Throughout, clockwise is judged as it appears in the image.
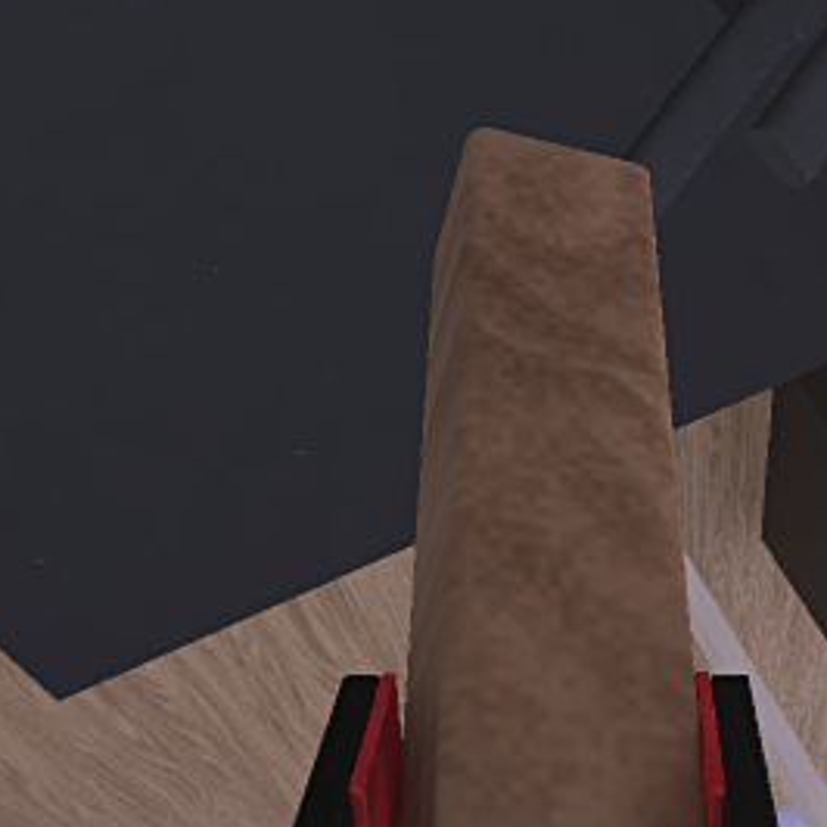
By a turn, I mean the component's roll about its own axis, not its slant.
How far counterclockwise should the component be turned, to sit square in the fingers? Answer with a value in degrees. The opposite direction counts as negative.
18.0
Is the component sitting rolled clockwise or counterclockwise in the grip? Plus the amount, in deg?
18.0° clockwise
